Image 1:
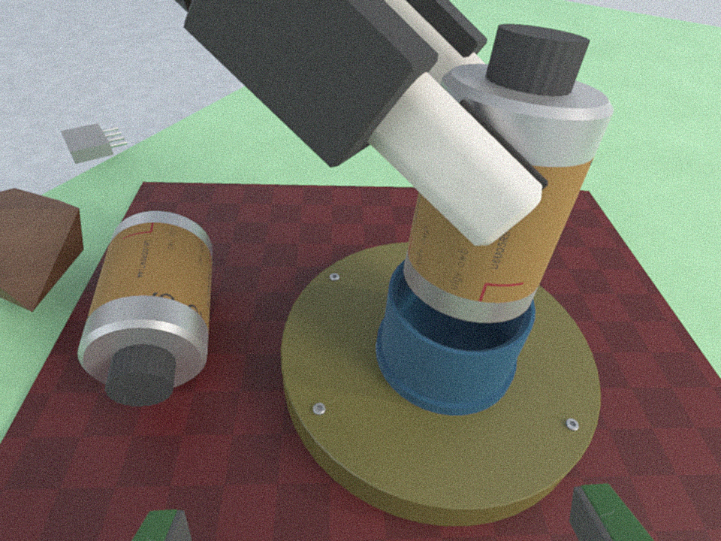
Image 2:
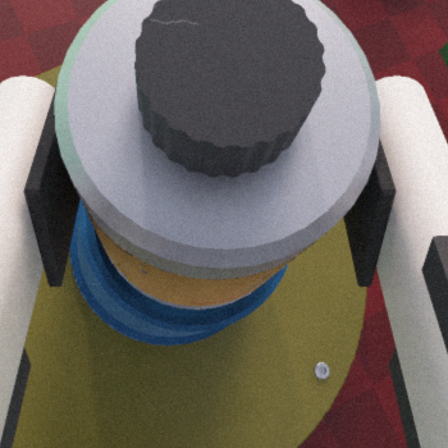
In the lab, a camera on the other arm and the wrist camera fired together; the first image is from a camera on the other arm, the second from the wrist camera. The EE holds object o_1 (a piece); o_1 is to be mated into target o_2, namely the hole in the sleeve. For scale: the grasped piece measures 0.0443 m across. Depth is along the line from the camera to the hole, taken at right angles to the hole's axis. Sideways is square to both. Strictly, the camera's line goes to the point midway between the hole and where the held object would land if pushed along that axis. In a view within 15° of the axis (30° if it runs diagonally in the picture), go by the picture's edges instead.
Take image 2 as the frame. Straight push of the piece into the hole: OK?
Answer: No. Tilt the piece's top 8° right, pivoting on its lower end. Then slide it straight in.
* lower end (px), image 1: (465,282)
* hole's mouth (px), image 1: (461,295)
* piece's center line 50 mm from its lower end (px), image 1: (508,144)
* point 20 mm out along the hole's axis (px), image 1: (473,253)
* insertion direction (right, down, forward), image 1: [-0.05, 0.72, 0.69]
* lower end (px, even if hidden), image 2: (195,211)
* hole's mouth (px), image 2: (191,218)
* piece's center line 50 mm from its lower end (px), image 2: (212,139)
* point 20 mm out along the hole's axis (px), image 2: (208,198)
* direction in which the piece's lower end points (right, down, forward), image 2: [-0.07, 0.33, 0.94]
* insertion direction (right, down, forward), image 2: [-0.21, 0.32, 0.92]
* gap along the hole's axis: 6.4 mm
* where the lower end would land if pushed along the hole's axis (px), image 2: (190,217)
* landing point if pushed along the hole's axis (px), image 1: (461,295)
